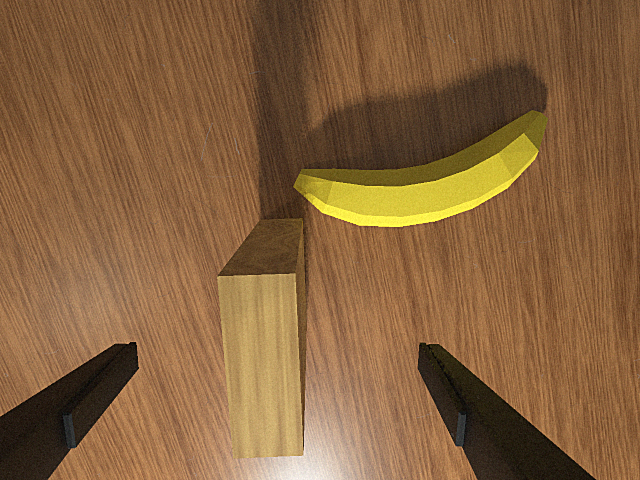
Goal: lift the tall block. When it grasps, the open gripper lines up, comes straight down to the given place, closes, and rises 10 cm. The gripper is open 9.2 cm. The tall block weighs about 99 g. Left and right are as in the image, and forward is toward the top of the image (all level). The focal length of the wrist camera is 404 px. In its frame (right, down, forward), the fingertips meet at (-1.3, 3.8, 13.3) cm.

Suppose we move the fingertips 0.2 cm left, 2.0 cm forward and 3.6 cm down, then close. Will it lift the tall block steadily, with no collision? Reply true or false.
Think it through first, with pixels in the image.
Open fingertips: (167, 266) and (393, 267)
Their height above the table: 6.7 cm
Way in: clear.
The fingers overlap it by 4.0 cm from their tips.
Width at the pads: 2.4 cm
Once gripped, the pads press on it head-on.
Weight: about 99 g
Center of mass: (276, 308), 2.4 cm horizontally from the middle of where it's gripped
The pads can hold that.
Answer: true

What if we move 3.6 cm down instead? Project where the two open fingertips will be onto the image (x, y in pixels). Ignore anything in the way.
(174, 312) and (395, 313)

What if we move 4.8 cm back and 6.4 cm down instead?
(200, 380) and (380, 380)
